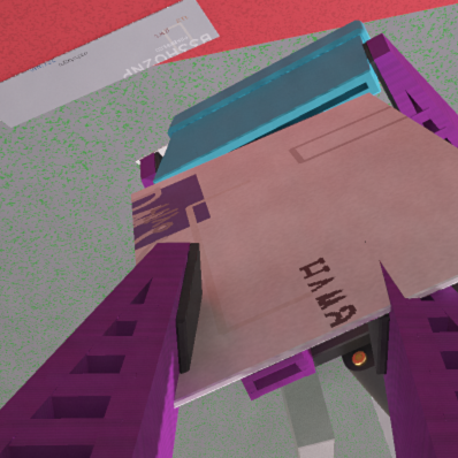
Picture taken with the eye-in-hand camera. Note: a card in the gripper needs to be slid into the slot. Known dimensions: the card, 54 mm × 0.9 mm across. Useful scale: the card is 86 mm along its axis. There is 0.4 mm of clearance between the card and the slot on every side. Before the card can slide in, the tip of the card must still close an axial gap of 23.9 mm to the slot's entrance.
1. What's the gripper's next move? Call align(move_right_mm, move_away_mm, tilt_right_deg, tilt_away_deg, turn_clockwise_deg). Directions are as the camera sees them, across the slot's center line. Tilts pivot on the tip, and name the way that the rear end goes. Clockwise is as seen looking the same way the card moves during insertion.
align(2.5, 6.6, -11, 8, -8)
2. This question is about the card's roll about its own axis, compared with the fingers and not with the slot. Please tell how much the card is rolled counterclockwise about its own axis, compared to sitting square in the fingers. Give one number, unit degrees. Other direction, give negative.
+20.7
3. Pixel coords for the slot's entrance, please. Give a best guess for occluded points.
(264, 137)
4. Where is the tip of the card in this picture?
(251, 144)
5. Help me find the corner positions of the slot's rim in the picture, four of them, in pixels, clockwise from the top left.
(166, 183), (363, 83), (366, 89), (170, 189)
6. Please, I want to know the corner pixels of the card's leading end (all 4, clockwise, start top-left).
(137, 191), (362, 94), (364, 98), (139, 195)
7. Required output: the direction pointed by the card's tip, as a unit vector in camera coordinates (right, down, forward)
[-0.20, -0.32, 0.92]
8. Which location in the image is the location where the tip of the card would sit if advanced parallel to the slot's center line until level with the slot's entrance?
(256, 109)
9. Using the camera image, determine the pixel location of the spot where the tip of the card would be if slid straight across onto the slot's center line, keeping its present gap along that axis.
(259, 175)
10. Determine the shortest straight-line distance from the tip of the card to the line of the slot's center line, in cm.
0.71
